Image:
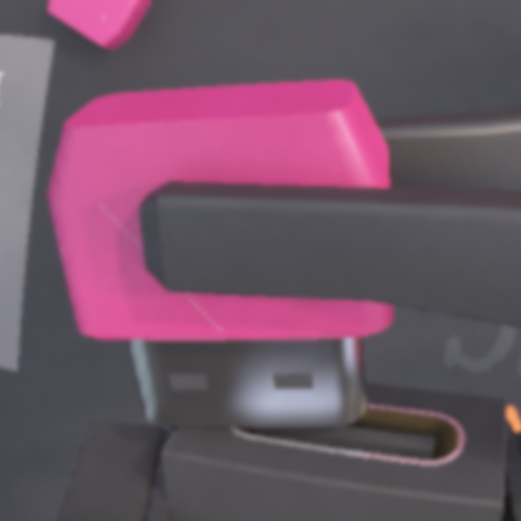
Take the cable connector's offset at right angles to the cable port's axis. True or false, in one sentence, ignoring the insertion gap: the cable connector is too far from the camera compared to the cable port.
True, it is too far from the camera.
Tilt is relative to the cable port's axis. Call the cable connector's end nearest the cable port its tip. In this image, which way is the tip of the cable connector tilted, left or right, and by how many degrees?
Right, 5 degrees
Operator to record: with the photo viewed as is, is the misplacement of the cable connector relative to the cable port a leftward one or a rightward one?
Leftward
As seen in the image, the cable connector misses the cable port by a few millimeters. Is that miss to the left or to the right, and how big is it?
To the left, 9.1 mm
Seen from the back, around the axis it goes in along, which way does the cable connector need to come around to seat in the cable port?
Clockwise
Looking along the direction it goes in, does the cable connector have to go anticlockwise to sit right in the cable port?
No
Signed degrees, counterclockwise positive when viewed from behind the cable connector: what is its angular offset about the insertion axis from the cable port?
+8
